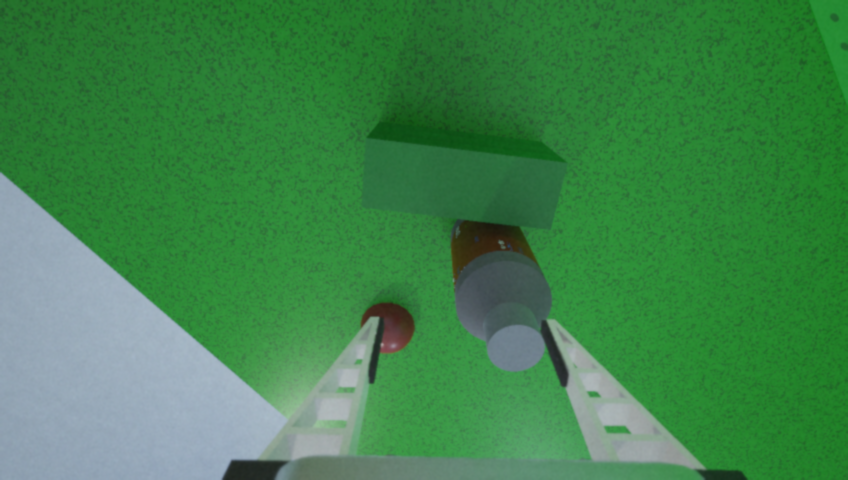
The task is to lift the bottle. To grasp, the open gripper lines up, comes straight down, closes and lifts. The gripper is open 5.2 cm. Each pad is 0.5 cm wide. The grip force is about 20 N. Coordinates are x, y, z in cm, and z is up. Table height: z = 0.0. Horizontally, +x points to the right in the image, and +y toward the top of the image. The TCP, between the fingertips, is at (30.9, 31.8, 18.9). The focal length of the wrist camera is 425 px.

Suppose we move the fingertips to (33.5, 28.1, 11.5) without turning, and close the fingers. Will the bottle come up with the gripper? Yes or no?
No
